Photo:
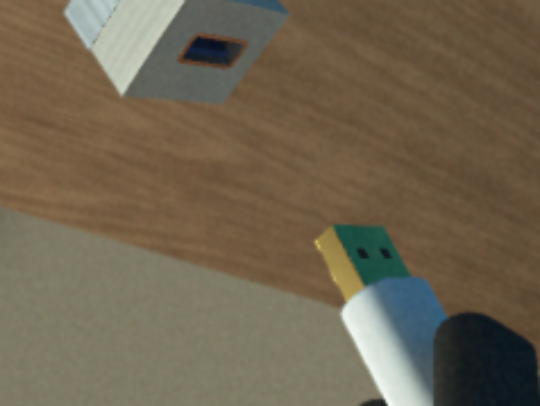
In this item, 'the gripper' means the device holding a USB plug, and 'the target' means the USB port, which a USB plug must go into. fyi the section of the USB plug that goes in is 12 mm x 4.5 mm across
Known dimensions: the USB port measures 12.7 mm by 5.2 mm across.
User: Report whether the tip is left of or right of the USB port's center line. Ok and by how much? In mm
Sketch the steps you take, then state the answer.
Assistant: Tip at [349, 232], USB port at [213, 51]
Gap along the axis ≈ 44.1 mm
Pushed straight in, it lands at [209, 50]
Its miss has a component of 2.7 px left
Scale that way ≈ 5.71 px/mm
Offset = 2.7 / 5.71 = 0.5 mm
Answer: 0.5 mm left

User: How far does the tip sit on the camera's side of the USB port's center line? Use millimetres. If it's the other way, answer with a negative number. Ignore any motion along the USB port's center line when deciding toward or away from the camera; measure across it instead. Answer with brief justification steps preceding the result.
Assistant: Tip at [349, 232], USB port at [213, 51]
Gap along the axis ≈ 44.1 mm
Pushed straight in, it lands at [209, 50]
Its miss has a component of 2.7 px closer to the camera
Scale that way ≈ 3.22 px/mm
Offset = 2.7 / 3.22 = 0.8 mm
Answer: 0.8

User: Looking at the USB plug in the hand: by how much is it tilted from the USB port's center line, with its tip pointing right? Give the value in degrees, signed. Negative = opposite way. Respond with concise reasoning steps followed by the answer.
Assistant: Tip at [349, 232]
20 mm back along its center line: [407, 340]
If it were straight, that would be at [425, 331]
The difference has a component of 19.3 px left
At about 6.68 px/mm, that's 19.3 / 6.68 = 2.9 mm
Its rear end leans asin(2.9 / 20) = 8° that way, so its tip points right
Answer: 8
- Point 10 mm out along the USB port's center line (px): [241, 87]
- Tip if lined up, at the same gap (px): [353, 232]
